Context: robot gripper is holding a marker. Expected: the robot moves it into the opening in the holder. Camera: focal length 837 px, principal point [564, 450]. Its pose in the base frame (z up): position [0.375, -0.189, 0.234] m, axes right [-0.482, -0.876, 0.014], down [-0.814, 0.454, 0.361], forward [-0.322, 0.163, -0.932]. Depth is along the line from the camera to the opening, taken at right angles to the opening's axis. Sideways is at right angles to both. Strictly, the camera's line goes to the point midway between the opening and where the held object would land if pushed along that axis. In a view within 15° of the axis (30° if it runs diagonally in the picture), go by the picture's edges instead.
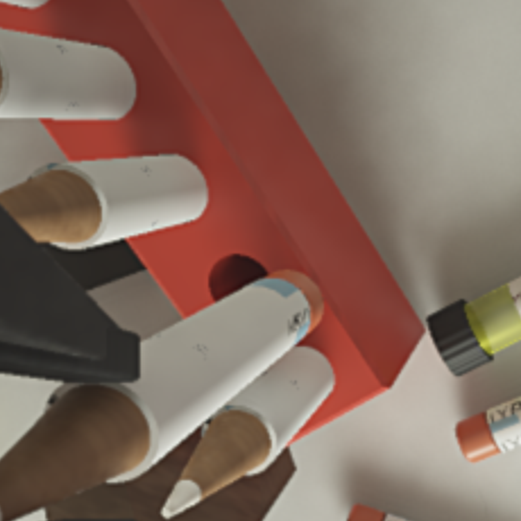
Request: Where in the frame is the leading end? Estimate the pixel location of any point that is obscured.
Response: [292, 301]
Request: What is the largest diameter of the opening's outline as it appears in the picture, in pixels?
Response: 69 px
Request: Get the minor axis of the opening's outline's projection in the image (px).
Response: 60 px
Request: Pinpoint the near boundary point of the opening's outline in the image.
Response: [267, 271]
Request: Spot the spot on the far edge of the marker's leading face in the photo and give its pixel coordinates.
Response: [269, 315]
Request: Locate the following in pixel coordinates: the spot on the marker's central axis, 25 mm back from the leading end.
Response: [249, 330]
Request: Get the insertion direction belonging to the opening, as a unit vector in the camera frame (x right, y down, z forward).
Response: [-0.01, -0.36, 0.93]
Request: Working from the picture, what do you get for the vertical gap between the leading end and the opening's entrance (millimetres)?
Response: 9.9 mm
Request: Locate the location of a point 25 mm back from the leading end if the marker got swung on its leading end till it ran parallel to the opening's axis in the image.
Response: [249, 330]
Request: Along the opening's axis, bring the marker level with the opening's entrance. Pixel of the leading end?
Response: [305, 292]
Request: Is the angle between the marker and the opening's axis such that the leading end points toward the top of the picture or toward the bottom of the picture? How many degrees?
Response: 0°
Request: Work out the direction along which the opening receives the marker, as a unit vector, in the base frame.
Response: [0.00, 0.00, -1.00]
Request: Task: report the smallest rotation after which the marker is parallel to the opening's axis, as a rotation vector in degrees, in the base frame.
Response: [0, 0, 0]
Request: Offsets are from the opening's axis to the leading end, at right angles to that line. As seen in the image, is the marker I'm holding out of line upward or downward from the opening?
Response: downward
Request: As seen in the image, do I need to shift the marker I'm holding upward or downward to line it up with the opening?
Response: upward
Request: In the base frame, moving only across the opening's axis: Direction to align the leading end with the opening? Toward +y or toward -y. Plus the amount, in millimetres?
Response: +y, 11.1 mm
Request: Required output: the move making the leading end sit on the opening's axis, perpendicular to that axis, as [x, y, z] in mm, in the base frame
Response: [7.6, 11.1, 0.0]
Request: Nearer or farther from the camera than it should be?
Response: nearer
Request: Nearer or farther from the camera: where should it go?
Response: farther
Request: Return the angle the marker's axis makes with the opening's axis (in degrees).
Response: 0°
